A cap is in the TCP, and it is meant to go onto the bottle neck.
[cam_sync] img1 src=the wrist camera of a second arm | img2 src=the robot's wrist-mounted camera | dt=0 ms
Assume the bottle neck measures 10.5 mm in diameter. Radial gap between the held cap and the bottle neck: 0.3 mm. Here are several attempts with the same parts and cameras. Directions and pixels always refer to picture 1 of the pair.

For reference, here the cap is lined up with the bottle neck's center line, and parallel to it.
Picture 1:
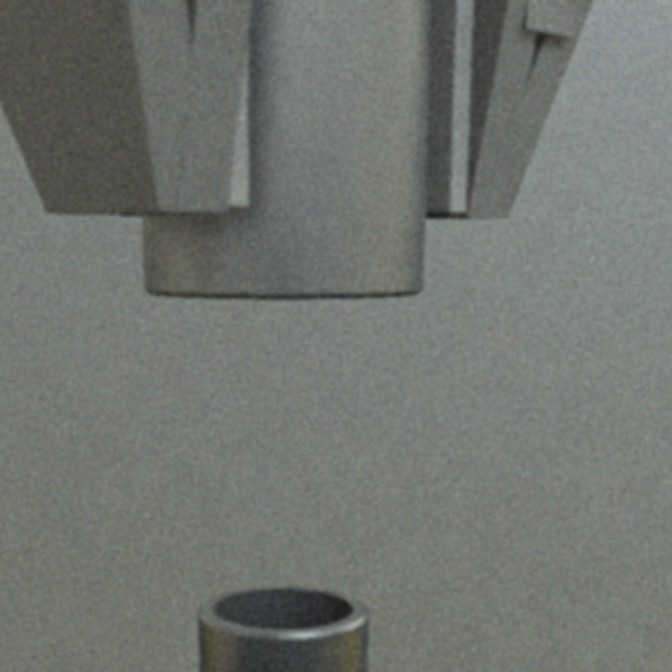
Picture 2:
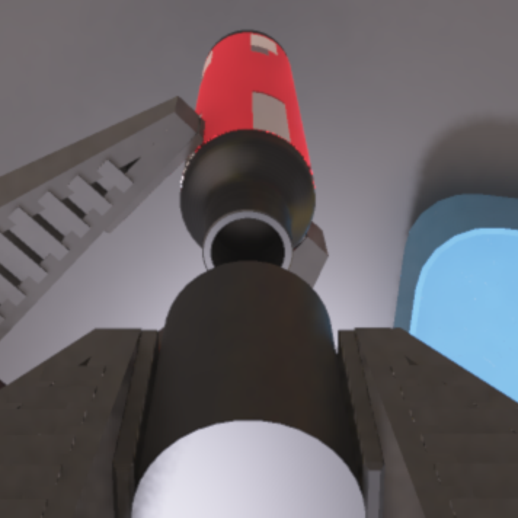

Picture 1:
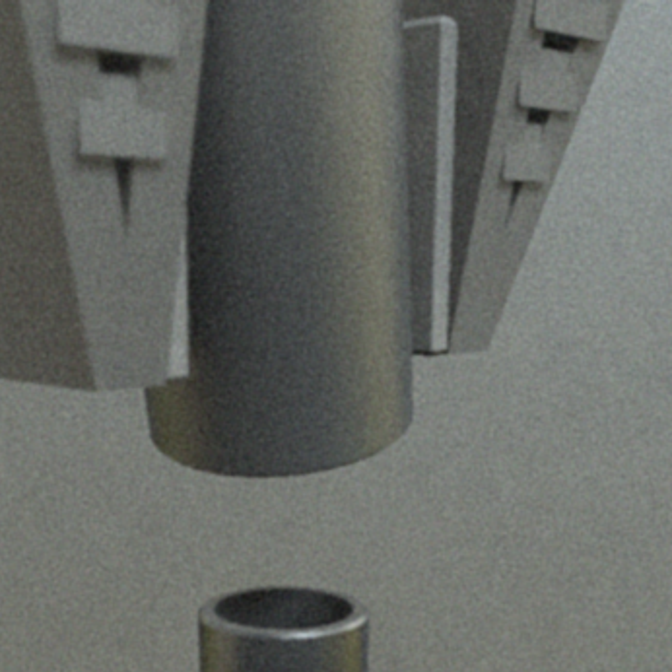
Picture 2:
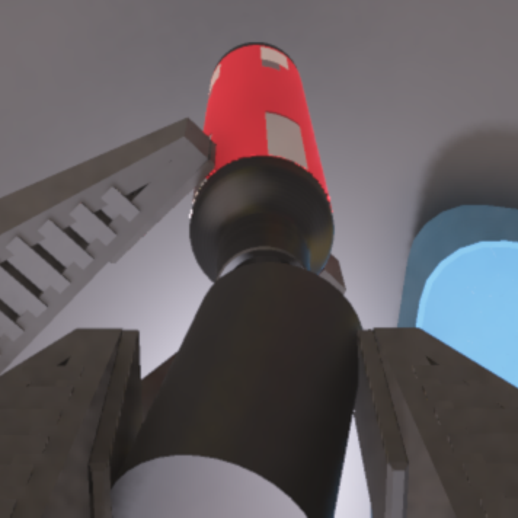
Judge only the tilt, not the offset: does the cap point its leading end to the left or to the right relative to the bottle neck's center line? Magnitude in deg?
right, 4°

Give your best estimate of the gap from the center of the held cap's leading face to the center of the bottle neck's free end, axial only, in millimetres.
11 mm

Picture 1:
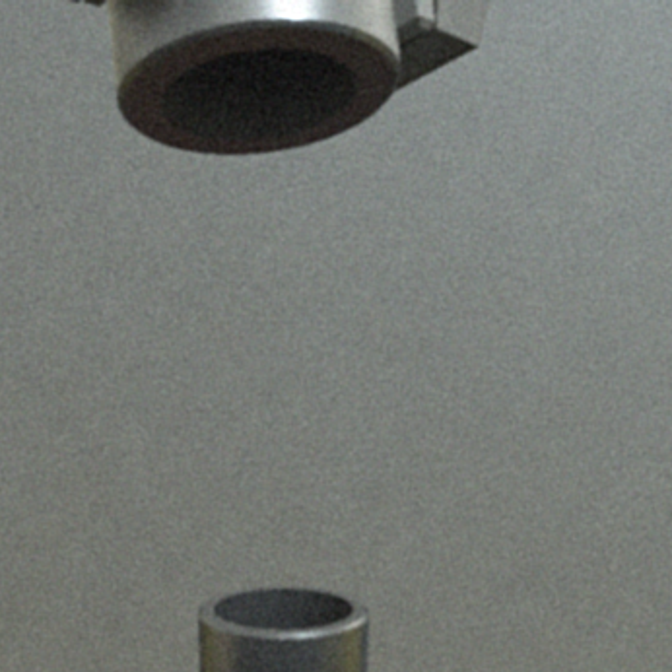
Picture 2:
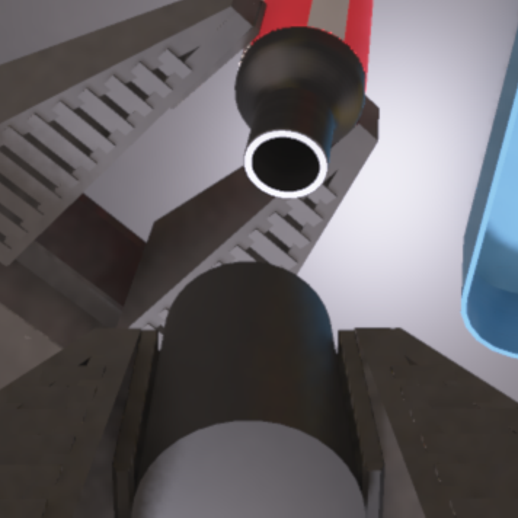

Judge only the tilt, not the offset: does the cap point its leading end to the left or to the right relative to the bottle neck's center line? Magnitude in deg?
right, 6°

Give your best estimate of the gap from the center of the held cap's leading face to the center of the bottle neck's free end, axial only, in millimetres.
29 mm

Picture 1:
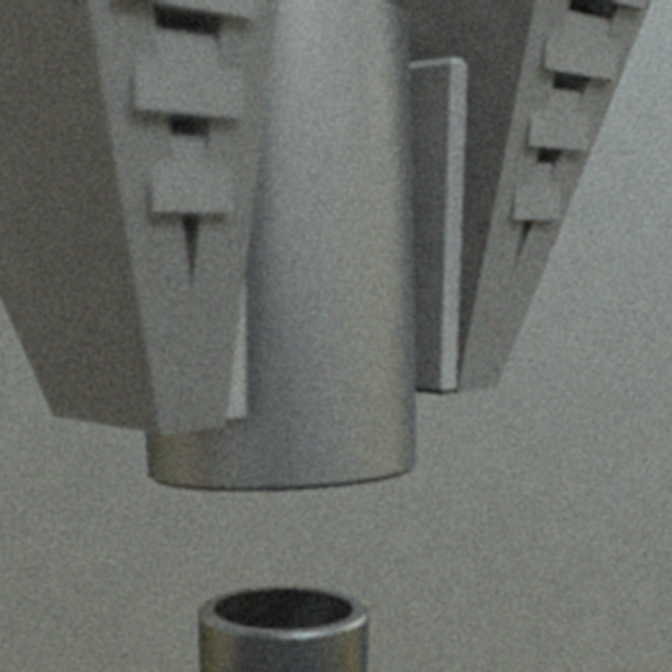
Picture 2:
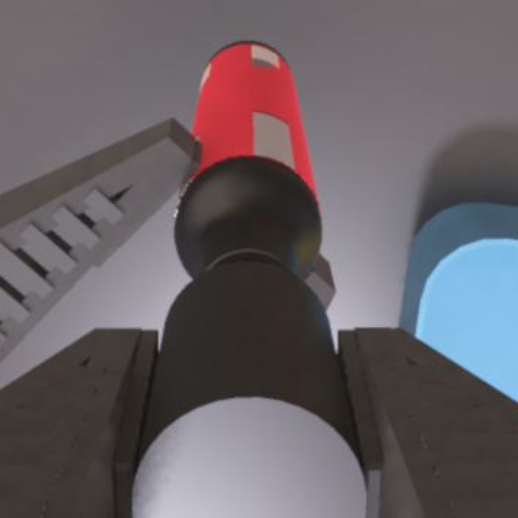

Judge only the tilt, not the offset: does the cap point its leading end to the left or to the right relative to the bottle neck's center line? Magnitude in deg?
right, 2°

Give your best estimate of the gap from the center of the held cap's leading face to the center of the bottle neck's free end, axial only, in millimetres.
8 mm
